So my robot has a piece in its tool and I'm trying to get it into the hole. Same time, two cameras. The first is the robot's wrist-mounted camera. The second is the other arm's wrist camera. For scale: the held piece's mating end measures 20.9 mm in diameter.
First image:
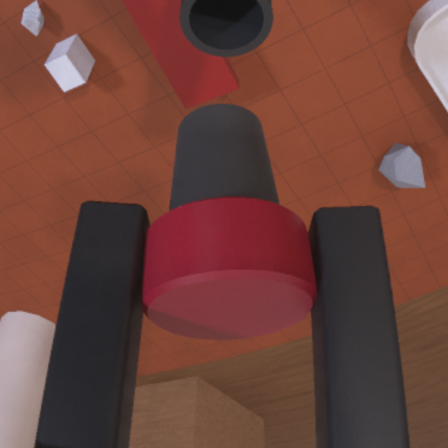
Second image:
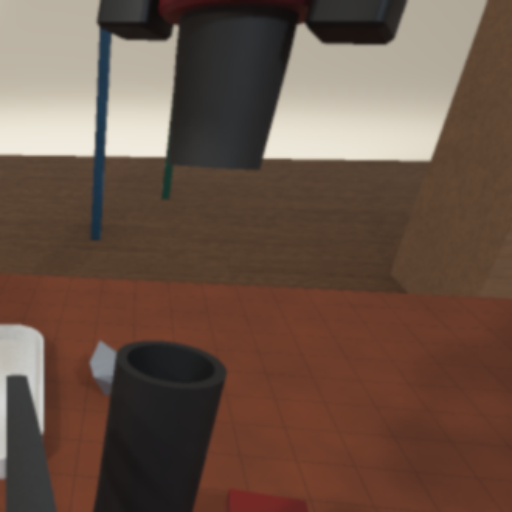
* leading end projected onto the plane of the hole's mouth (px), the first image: (222, 18)
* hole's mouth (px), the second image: (170, 362)
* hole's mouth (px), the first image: (226, 19)
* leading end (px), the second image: (213, 166)
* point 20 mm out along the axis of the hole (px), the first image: (226, 62)

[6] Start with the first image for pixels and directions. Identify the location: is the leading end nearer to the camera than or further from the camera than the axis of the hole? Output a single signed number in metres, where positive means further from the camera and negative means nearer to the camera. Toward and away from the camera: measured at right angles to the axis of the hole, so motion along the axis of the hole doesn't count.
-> -0.0003
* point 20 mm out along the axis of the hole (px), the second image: (185, 283)
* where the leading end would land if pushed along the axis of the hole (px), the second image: (174, 364)
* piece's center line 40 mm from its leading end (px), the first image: (229, 306)

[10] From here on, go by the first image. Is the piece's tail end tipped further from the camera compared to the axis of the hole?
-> yes

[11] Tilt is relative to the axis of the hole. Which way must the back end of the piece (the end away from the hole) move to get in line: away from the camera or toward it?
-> Toward it
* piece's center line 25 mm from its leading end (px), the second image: (236, 25)
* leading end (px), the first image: (220, 133)

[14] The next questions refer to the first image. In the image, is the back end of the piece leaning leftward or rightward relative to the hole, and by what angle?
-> Rightward, 3°

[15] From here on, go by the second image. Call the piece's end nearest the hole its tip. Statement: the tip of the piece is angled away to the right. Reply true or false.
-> true

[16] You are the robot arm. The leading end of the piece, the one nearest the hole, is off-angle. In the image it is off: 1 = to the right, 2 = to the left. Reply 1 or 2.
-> 1
